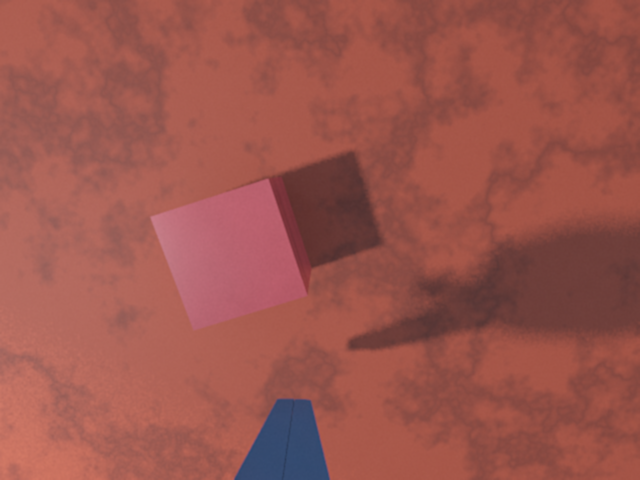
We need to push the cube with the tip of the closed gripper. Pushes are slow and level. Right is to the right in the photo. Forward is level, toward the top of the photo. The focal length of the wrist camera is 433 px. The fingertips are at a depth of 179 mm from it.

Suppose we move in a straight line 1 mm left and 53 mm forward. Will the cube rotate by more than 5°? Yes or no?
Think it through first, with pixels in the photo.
The push goes from (294, 403) to (291, 279).
In the photo, it goes mostly up.
The center of mass is at (241, 246). Projected to the push's height, it's at (233, 253).
The push's line passes right of the center of mass.
Pushing up, right of the center of mass, turns it counterclockwise.
Answer: Yes
